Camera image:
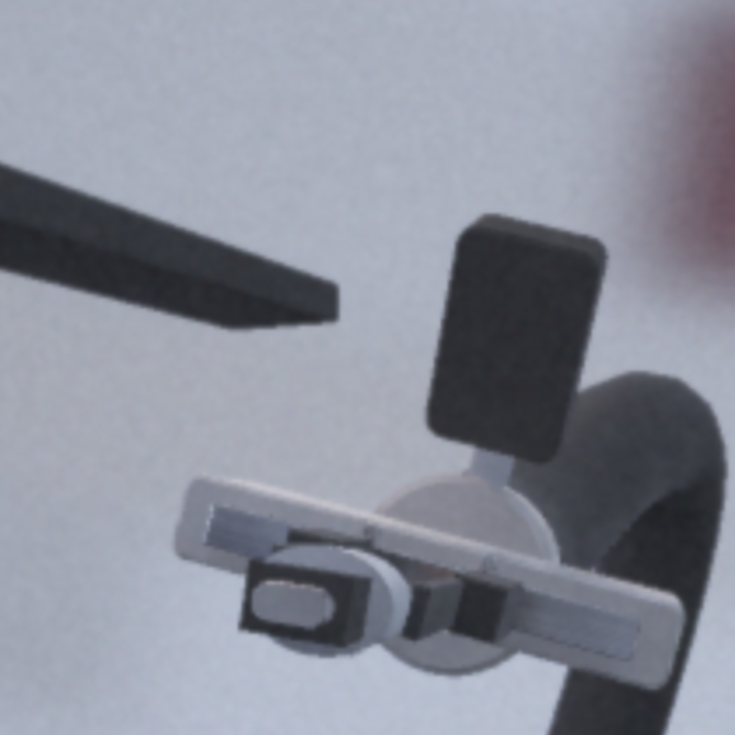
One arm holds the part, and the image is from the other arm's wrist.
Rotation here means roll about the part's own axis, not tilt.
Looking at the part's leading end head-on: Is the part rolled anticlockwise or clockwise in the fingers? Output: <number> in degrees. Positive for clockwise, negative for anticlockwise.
-6
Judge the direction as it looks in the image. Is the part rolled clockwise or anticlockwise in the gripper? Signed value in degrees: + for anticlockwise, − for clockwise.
6
